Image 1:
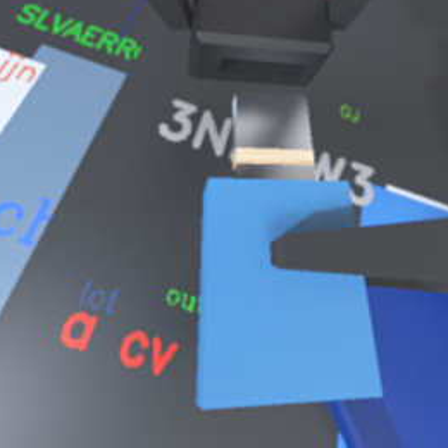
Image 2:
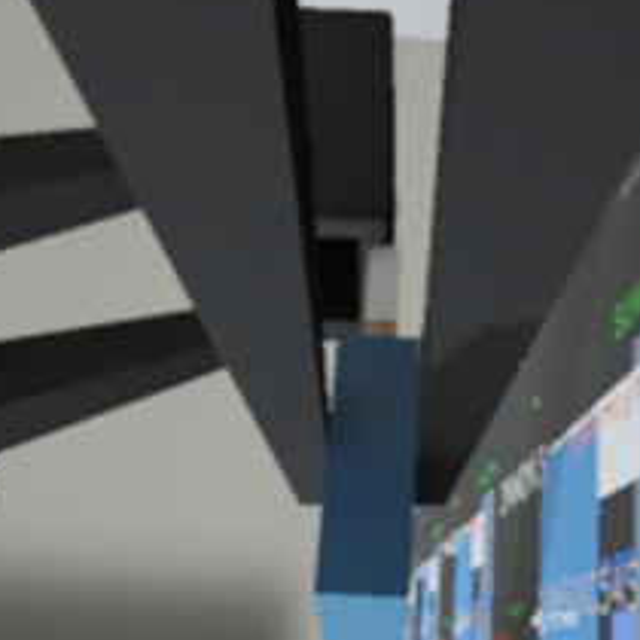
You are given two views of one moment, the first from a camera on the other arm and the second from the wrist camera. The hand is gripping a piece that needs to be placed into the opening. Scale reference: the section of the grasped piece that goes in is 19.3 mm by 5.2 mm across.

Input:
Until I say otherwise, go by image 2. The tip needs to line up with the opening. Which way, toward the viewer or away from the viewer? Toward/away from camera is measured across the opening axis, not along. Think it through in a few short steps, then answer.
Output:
Image 2: tip at (384, 285), opening at (337, 282)
Image 1: tip at (269, 96), opening at (261, 68)
Let g be the gap along the axis, d the offset away from image 2's camera, and s the offset to the right in image 2
s ≈ 8.5 mm
In image 2 it looks 0.0 mm out along the axis: 0.74 g + 0.67 d - 0.03 s = 0.0
In image 1 it looks 1.8 mm across the axis (right is positive): -0.97 d - 0.24 s = 1.8
Solving: g = 3.9 mm, d = -4.0 mm
=> away
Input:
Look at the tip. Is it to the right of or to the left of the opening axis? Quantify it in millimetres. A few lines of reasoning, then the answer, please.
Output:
Tip at (384, 285), opening at (337, 282)
Gap along the axis ≈ 3.9 mm
Pushed straight in, it lands at (384, 268)
Its miss has a component of 47.1 px to the right
Scale that way ≈ 5.55 px/mm
Offset = 47.1 / 5.55 = 8.5 mm
=> 8.5 mm right
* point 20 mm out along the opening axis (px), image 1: (264, 142)
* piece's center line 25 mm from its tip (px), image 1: (274, 189)
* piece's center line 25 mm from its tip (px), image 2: (377, 403)
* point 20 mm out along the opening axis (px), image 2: (334, 372)
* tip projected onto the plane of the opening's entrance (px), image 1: (268, 84)
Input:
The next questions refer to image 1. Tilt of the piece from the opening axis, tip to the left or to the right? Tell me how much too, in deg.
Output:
1° left
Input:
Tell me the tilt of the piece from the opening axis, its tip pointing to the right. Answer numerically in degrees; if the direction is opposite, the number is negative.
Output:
-1
